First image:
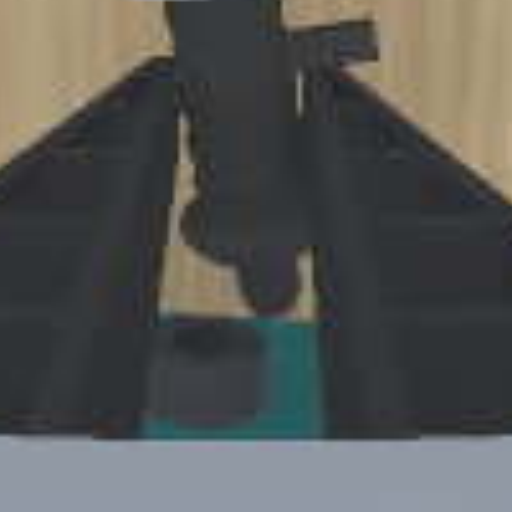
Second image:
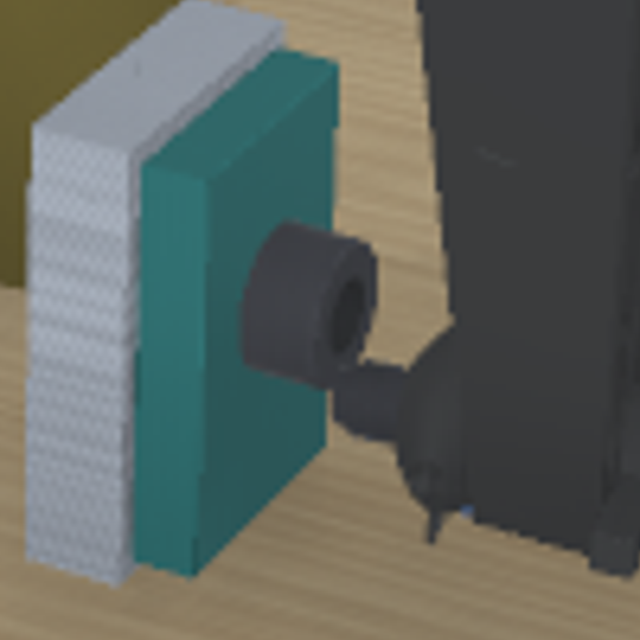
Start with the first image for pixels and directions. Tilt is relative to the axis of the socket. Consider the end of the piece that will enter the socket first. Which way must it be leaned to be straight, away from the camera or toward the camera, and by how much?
Away from the camera, 3°

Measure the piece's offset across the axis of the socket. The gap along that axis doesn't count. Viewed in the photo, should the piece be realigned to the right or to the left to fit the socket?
Left

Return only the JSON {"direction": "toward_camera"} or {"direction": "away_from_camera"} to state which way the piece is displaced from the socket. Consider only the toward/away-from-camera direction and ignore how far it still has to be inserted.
{"direction": "away_from_camera"}

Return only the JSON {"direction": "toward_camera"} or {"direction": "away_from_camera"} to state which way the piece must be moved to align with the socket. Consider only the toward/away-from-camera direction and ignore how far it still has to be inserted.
{"direction": "toward_camera"}

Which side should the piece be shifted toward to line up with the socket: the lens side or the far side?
the lens side

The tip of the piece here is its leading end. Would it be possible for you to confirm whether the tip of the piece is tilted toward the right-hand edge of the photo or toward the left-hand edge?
It is tilted toward the right-hand edge.

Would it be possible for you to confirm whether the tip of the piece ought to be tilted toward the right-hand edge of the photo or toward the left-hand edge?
It ought to be tilted toward the left-hand edge.

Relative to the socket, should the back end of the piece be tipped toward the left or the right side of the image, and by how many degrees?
Toward the right side, 11 degrees
